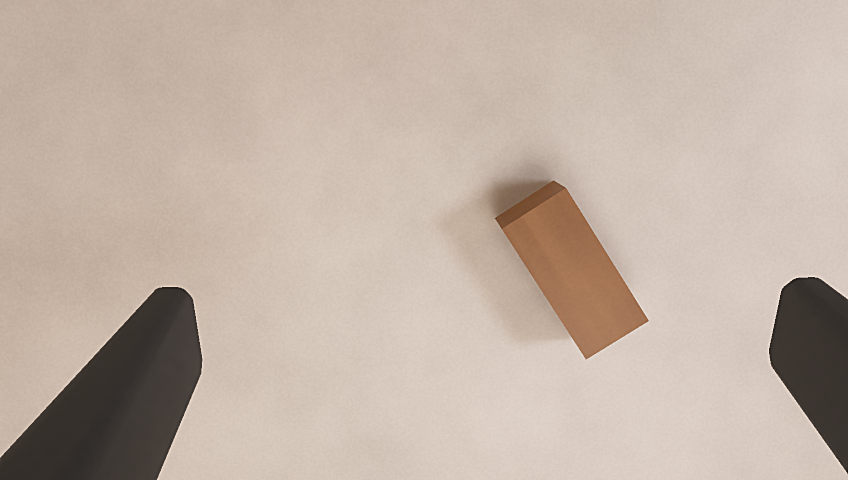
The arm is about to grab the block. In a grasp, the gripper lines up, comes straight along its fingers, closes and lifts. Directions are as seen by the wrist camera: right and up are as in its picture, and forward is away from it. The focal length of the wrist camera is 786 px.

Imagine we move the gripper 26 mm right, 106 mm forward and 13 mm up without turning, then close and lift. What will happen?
It's held firmly, and lifts cleanly.
